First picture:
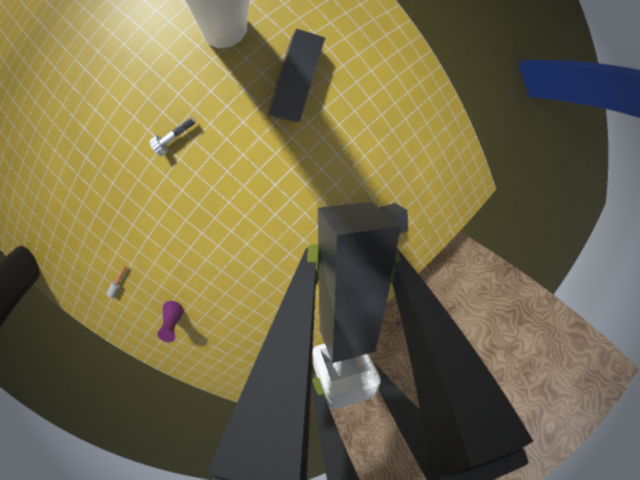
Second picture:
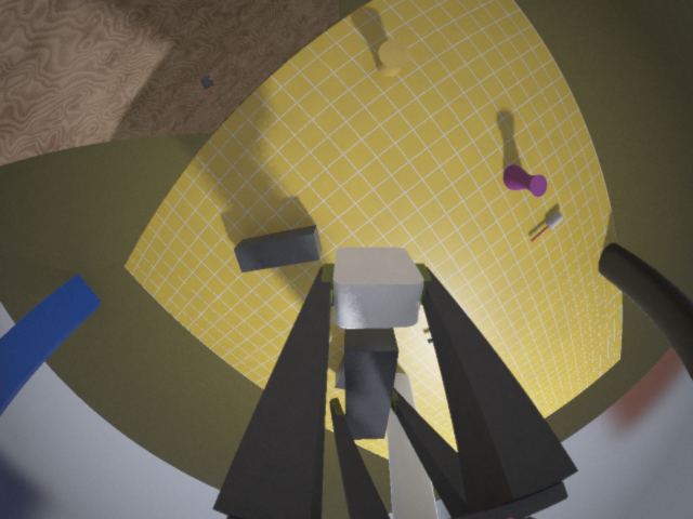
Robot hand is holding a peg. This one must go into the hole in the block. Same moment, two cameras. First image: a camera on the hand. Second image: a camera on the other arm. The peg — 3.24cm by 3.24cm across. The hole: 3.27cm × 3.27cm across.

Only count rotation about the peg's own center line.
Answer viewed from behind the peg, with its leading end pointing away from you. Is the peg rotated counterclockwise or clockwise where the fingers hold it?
Counterclockwise
